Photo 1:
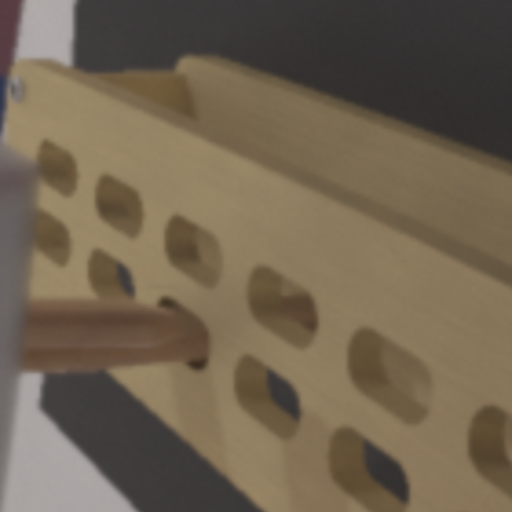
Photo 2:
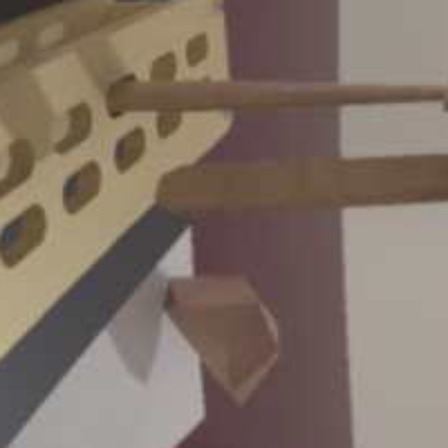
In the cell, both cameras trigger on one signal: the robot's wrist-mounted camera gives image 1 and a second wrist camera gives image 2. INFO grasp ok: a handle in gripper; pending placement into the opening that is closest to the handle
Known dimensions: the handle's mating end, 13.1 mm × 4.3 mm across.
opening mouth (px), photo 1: (281, 306)
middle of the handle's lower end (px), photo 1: (168, 321)
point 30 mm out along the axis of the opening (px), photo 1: (71, 325)
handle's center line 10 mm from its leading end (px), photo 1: (90, 322)
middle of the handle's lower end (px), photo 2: (159, 189)
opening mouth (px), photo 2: (82, 187)
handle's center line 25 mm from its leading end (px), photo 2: (291, 184)
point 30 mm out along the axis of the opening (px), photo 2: (225, 192)
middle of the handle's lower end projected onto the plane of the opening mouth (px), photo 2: (81, 186)
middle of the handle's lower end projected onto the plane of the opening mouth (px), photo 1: (282, 310)
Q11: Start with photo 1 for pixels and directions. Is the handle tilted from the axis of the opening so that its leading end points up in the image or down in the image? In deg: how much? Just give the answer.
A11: 4° down
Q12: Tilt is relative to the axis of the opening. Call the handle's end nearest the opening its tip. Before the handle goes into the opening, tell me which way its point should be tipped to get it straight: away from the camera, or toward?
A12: Away
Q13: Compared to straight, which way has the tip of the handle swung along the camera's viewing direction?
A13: Toward the camera
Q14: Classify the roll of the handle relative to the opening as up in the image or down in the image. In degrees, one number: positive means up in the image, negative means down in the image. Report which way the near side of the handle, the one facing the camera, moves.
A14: 12
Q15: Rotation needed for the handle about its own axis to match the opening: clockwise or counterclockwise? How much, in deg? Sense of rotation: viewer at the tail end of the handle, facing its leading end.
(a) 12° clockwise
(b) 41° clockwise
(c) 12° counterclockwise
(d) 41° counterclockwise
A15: a
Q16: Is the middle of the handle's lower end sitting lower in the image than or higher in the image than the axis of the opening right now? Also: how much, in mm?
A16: 1 mm lower
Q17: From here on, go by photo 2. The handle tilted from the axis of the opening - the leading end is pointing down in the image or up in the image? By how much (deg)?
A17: 3° down
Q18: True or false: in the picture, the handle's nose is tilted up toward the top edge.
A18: False
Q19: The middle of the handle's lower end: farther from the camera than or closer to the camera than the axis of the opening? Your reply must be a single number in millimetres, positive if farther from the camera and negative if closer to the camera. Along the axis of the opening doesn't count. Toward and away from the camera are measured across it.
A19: -1
